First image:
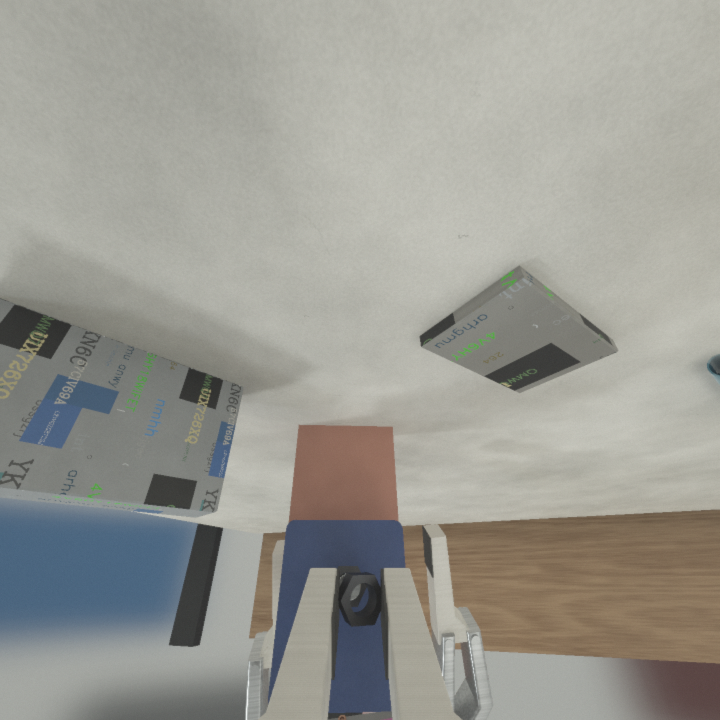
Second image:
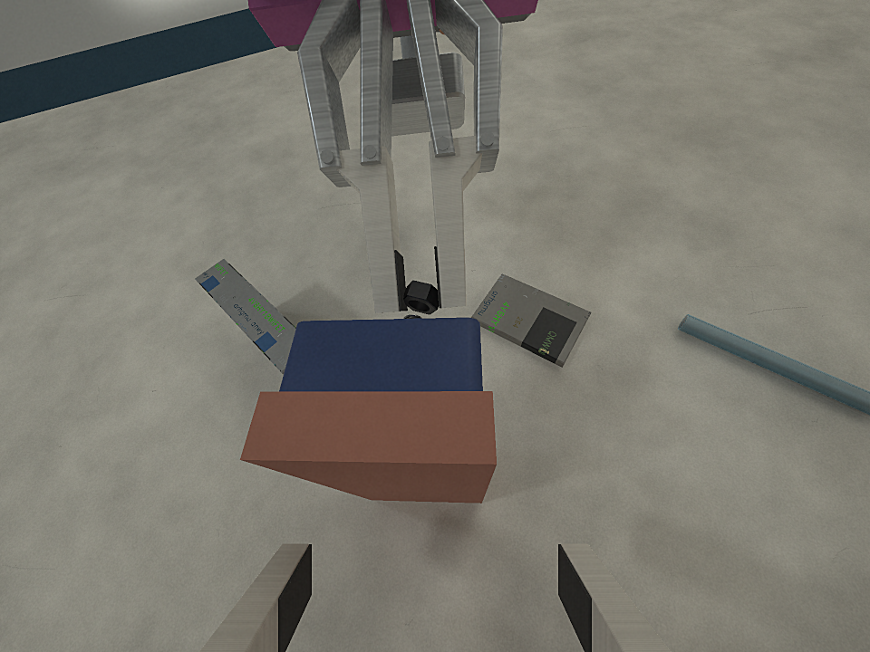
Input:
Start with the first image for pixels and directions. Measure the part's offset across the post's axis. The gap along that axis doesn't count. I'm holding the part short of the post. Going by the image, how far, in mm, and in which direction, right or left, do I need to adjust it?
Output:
2.2 mm, left
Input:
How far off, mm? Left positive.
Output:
-2.2 mm
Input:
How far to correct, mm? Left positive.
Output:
2.2 mm
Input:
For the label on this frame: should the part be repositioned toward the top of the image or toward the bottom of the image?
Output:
Top
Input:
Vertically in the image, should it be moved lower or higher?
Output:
Higher
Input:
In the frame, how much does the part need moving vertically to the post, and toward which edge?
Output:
2.3 mm, toward the top edge
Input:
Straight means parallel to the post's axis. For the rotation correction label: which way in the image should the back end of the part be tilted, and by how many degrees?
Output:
Left, 16.7°
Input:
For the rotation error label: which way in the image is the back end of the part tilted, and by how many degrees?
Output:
Right, 16.7°
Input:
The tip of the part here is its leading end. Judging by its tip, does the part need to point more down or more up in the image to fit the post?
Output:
down
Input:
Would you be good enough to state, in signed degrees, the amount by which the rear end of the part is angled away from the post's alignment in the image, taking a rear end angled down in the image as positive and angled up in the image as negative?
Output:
+7.1°
